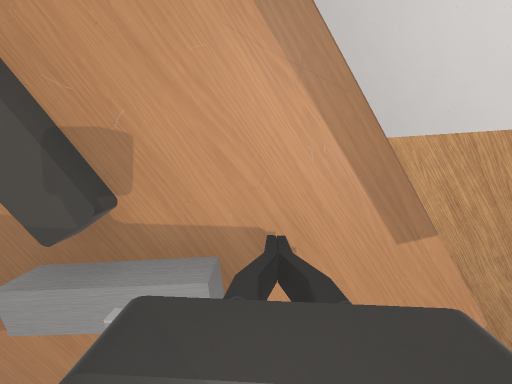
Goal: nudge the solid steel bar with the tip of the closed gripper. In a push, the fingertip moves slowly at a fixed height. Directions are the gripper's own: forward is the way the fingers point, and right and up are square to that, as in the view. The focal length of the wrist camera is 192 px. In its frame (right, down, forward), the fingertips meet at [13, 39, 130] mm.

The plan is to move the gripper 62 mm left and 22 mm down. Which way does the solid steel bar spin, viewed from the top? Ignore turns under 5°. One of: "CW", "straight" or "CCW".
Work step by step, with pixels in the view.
The push goes from [275, 249] to [186, 273].
In the view, it goes mostly left.
The center of mass is at [118, 294]. Projected to the push's height, it's at [124, 289].
The push's line passes through the center of mass.
Pushing left, through the center of mass, slides it with almost no turn.
Answer: straight

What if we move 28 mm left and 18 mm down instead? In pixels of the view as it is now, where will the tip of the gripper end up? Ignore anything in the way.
[234, 270]
